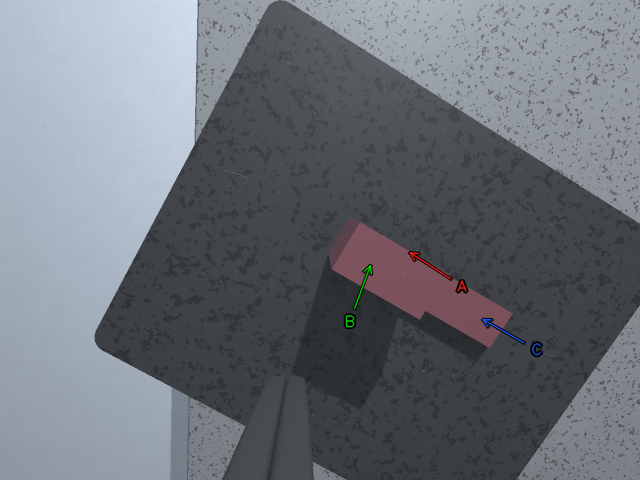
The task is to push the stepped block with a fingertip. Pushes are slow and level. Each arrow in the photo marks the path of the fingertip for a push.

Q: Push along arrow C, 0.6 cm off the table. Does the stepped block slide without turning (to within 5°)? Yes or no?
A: Yes

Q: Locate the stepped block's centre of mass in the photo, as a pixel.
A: [395, 270]
